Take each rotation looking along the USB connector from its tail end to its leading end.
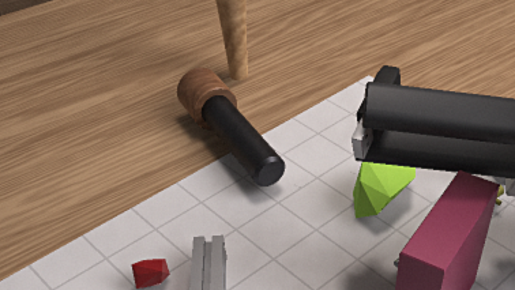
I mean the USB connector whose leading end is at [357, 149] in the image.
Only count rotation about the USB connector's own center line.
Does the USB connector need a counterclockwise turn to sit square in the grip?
yes
